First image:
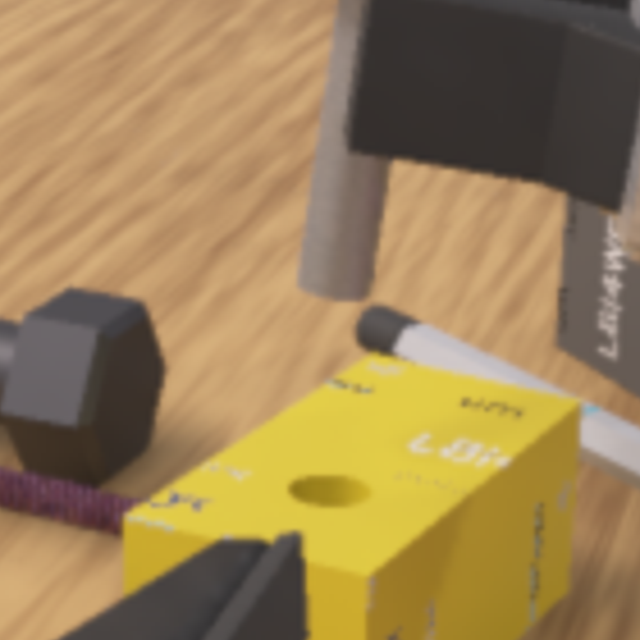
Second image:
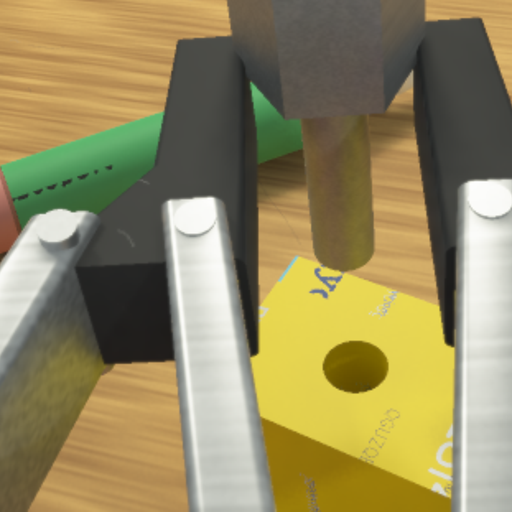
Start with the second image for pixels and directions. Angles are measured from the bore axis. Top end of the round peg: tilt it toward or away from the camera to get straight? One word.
away
